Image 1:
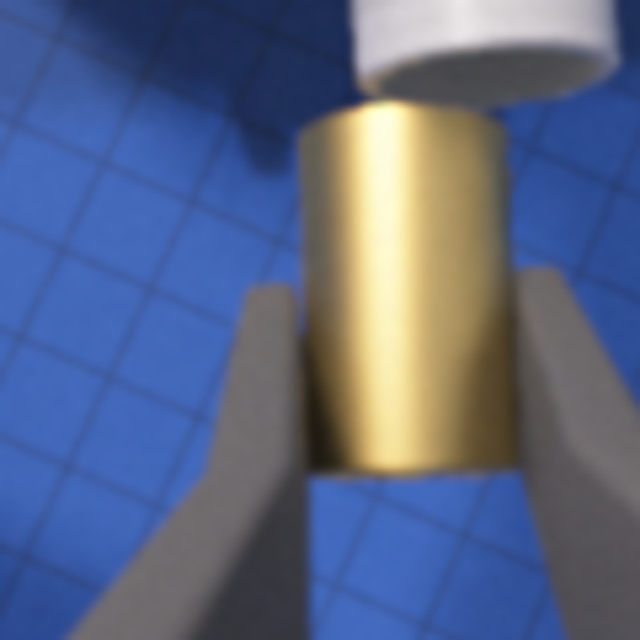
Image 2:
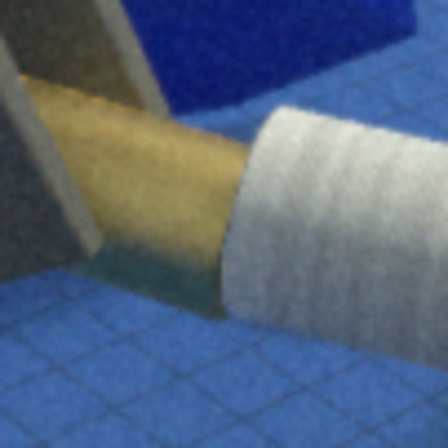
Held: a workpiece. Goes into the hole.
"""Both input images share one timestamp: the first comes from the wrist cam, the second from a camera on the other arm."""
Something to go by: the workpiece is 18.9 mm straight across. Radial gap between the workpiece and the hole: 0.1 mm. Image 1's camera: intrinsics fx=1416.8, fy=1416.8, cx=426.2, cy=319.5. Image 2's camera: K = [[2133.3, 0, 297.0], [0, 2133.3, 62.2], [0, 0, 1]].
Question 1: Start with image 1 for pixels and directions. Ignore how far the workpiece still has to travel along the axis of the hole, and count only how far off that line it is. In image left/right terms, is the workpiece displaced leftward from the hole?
Yes
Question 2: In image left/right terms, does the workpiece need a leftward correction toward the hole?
No
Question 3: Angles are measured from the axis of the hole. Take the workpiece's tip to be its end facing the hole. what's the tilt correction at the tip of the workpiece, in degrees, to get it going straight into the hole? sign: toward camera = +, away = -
+3.0°
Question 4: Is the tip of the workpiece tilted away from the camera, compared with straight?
Yes
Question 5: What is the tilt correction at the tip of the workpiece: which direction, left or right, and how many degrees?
Left, 2.5°
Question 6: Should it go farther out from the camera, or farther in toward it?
Farther in toward the camera, 7.1 mm.
